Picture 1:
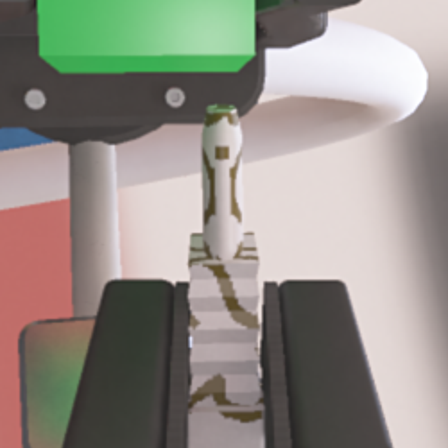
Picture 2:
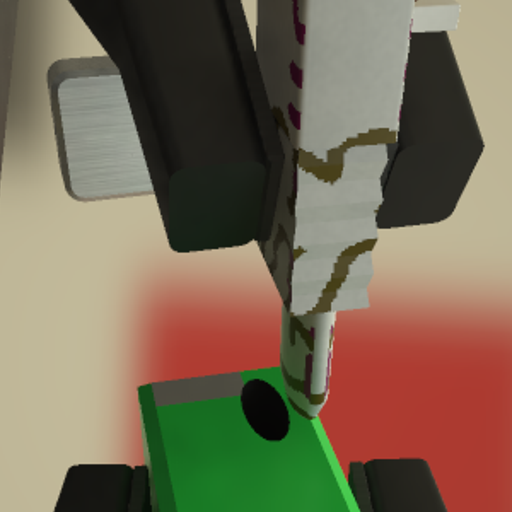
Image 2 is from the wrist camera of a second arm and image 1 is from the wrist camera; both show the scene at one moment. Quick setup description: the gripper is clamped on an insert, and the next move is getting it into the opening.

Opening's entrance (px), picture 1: (190, 69)
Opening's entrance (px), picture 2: (264, 408)
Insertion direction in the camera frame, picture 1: [-0.01, -0.99, -0.15]
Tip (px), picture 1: (221, 108)
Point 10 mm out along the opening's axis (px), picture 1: (192, 151)
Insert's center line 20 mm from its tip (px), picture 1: (223, 260)
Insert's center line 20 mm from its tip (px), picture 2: (311, 260)
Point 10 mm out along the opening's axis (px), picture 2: (266, 347)
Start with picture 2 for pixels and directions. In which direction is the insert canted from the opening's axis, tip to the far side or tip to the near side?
Far side
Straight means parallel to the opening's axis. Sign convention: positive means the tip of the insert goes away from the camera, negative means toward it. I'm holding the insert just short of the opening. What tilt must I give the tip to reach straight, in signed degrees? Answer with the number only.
-1.7
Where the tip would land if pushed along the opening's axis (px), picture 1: (220, 67)
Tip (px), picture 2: (301, 396)
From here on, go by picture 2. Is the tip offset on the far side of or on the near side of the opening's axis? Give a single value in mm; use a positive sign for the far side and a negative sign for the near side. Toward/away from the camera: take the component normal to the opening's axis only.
-3
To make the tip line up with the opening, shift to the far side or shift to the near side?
Far side
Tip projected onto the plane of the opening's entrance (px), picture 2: (300, 426)
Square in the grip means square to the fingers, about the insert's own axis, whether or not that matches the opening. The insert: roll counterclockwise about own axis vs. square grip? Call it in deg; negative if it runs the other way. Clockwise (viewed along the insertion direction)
-0.1
